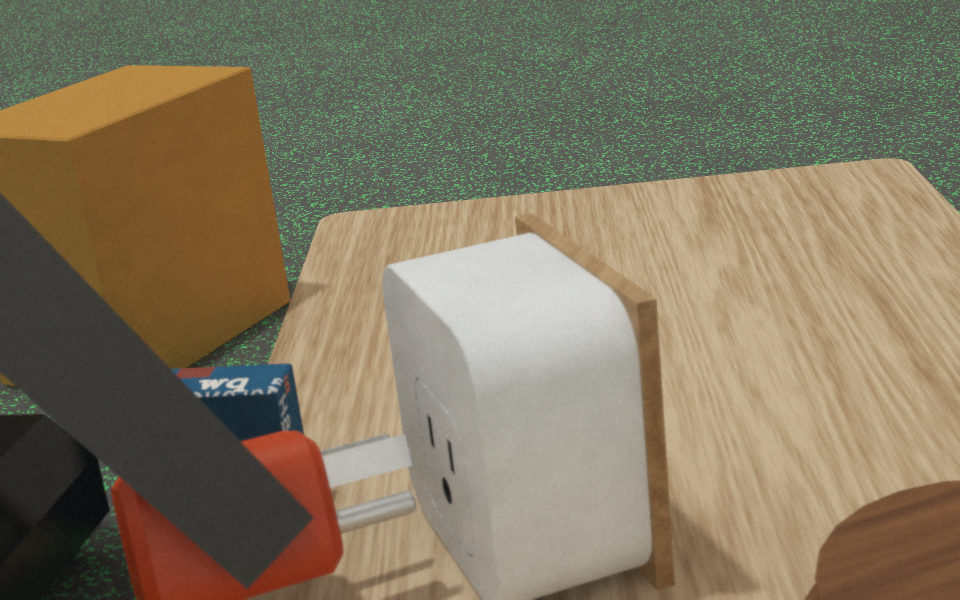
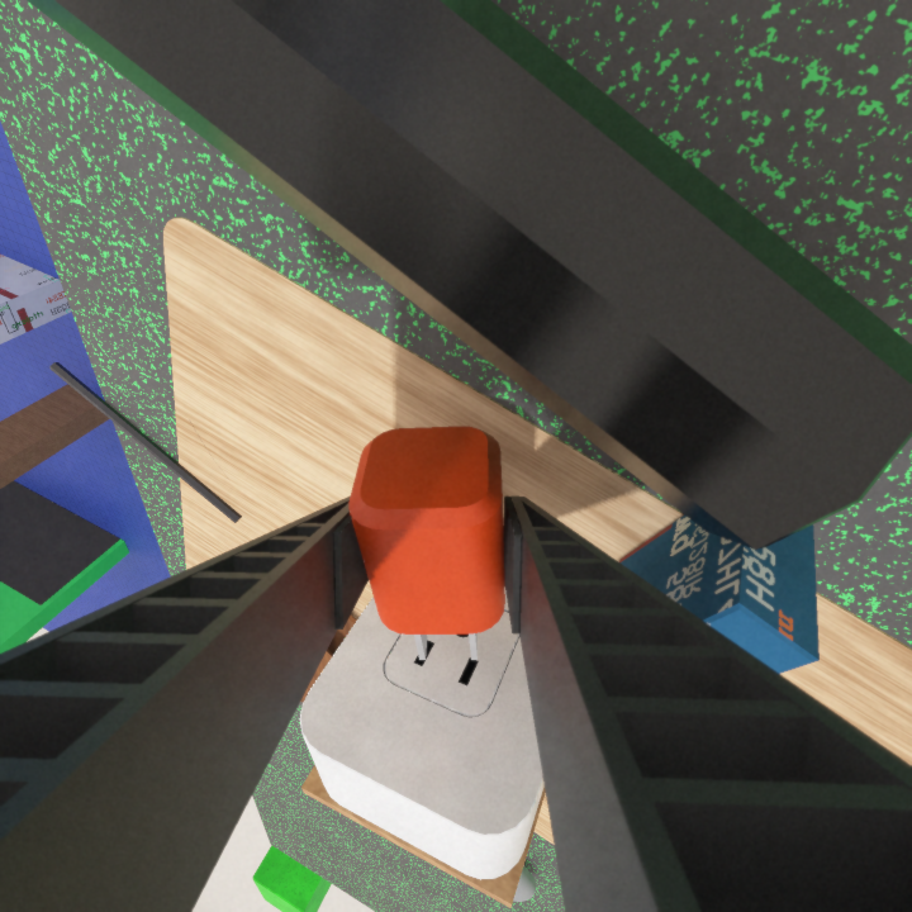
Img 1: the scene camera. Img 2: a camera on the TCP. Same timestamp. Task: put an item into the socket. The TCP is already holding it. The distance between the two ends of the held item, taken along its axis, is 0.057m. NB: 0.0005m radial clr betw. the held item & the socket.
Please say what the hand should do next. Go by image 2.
Swing the item's back end 3.6° to the right, pivoting on its leading end. Twist it 22.7° clockwise, as seen from its back end. Move the item 1.1 mm to the right and 0.7 mm away from the viewer. Then guide it straight in.
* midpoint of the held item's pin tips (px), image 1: (406, 473)
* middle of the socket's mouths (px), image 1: (443, 465)
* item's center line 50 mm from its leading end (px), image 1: (162, 540)
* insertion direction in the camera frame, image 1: [0.93, -0.22, 0.28]
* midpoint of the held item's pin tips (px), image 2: (449, 630)
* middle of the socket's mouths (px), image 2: (454, 645)
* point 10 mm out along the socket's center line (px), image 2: (453, 624)
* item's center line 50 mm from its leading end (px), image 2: (429, 489)
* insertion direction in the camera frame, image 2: [0.01, 0.76, 0.65]
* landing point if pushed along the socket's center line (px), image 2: (450, 648)
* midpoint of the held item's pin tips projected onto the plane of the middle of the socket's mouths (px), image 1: (444, 462)
